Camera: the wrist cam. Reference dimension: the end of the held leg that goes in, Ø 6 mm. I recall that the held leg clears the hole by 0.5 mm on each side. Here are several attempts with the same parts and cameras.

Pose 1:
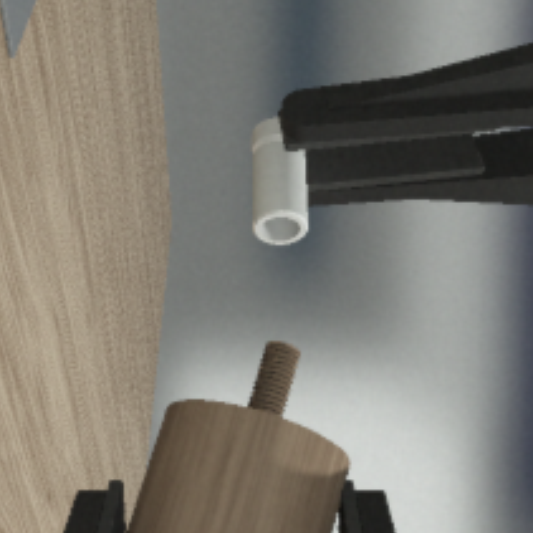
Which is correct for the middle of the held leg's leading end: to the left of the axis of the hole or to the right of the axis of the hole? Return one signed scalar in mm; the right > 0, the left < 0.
0.0
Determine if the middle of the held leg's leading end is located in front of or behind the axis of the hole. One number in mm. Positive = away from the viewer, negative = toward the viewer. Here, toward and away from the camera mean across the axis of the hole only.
-1.3
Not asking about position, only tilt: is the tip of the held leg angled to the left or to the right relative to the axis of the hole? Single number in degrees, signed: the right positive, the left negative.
16.7
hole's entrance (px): (280, 229)
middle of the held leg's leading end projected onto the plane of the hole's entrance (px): (280, 225)

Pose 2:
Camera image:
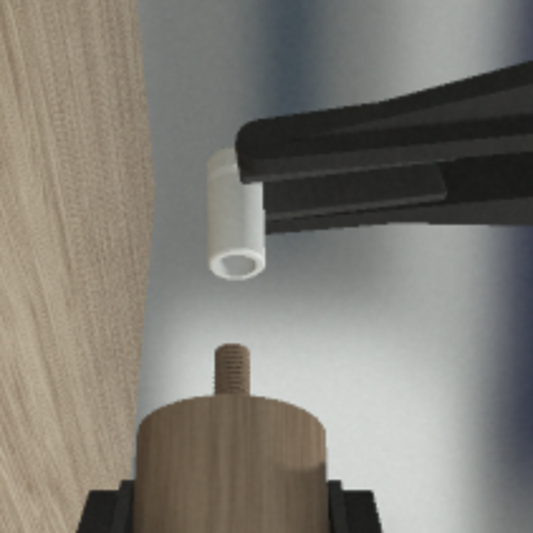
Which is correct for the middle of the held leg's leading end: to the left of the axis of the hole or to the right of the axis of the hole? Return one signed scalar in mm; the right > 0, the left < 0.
-0.9
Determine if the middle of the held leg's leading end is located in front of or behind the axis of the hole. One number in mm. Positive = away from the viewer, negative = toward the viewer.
1.2
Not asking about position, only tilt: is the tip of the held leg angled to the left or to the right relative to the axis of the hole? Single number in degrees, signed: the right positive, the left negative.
1.0
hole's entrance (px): (236, 265)
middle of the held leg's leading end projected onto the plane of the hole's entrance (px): (231, 269)

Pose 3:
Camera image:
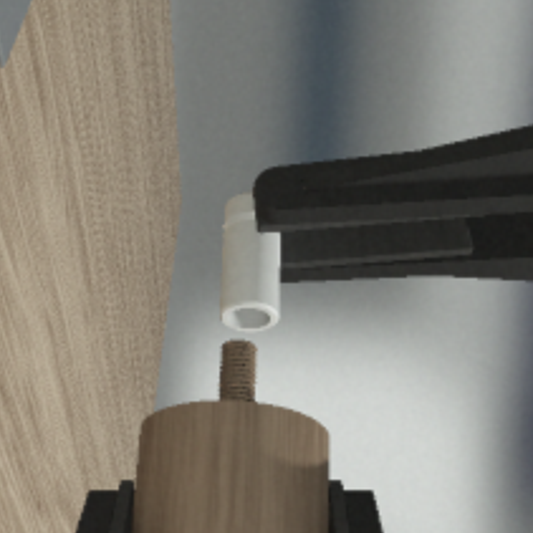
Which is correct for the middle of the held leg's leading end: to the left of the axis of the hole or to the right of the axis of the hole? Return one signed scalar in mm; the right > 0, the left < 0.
-1.4
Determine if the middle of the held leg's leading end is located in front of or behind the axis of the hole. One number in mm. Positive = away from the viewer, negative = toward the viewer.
0.7
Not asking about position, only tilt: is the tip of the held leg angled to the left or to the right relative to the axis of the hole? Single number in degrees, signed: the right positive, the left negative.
0.5
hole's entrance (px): (249, 318)
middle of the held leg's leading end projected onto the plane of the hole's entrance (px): (240, 320)

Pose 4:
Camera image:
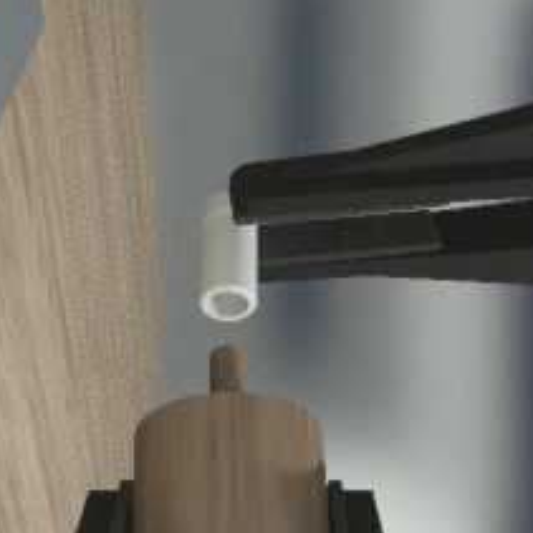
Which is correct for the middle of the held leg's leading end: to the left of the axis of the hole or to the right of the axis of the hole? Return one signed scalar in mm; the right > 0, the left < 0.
0.0
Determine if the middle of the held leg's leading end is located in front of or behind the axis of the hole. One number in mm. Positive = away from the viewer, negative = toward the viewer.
1.6
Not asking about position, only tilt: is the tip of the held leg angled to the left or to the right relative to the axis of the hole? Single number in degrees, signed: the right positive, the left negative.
-1.9
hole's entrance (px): (227, 304)
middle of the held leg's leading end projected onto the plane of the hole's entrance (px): (227, 310)

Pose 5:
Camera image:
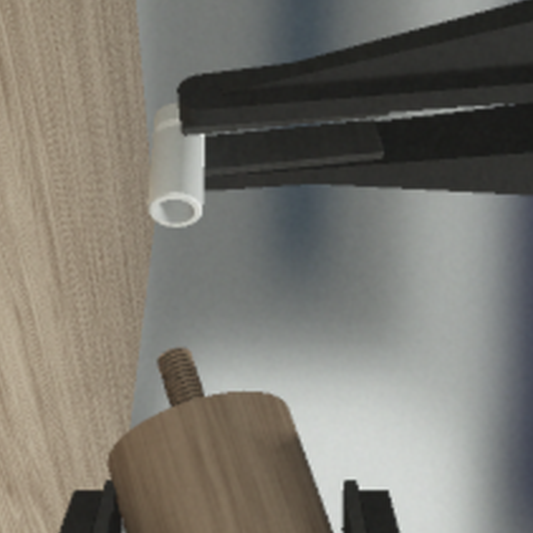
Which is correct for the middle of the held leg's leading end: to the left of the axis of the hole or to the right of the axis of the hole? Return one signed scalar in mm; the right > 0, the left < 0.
1.1
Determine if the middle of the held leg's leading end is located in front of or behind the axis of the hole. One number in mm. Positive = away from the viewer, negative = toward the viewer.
1.4
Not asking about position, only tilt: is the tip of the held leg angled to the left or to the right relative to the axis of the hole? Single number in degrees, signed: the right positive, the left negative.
-17.8
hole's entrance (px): (175, 211)
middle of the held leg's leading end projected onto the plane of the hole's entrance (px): (180, 216)

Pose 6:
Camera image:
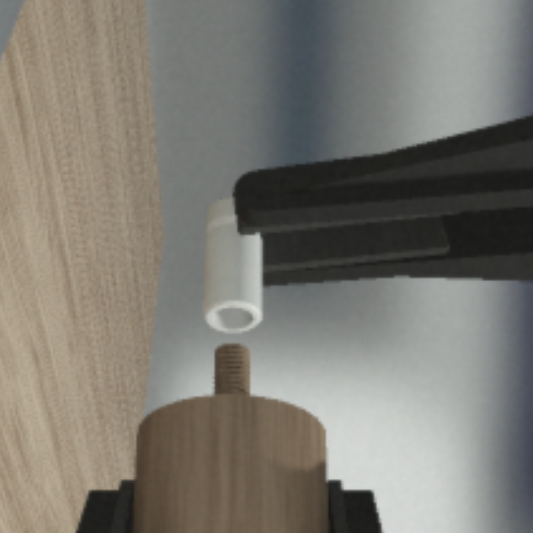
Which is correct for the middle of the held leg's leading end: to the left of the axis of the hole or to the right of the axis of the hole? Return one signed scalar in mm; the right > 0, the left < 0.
0.0
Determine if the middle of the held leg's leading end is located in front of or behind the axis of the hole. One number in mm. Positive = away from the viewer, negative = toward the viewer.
0.0
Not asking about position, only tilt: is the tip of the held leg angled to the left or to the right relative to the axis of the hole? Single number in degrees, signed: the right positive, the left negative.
0.0
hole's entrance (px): (232, 318)
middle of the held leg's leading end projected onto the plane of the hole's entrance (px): (232, 318)
